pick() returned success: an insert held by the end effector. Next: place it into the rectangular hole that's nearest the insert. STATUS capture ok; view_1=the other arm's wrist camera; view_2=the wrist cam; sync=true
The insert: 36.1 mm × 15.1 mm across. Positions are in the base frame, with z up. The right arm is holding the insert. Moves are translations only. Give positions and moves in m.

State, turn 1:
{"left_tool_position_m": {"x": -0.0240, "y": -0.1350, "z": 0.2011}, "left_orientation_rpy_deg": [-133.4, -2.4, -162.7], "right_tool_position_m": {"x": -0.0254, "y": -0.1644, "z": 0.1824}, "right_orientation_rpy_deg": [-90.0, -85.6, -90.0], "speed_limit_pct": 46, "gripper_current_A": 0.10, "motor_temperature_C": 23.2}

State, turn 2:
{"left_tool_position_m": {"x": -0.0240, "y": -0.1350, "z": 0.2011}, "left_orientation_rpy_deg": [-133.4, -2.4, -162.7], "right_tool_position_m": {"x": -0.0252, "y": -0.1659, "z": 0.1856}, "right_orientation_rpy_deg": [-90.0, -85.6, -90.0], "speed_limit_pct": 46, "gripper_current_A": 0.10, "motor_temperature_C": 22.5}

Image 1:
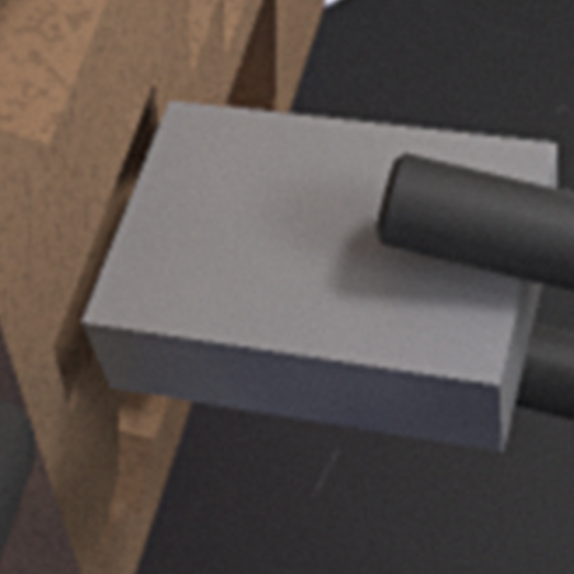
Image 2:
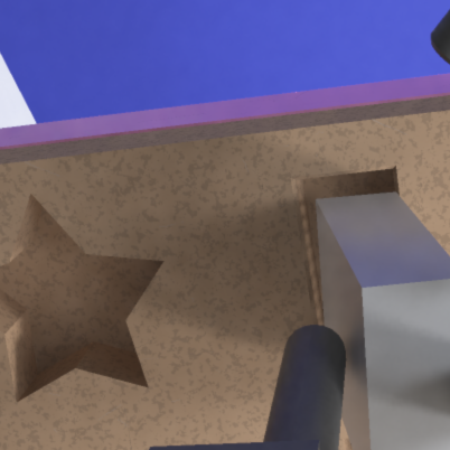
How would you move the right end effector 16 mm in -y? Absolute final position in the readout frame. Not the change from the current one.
{"x": -0.0252, "y": -0.1819, "z": 0.1856}
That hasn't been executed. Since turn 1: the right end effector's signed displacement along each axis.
{"x": 0.0002, "y": -0.0015, "z": 0.0032}
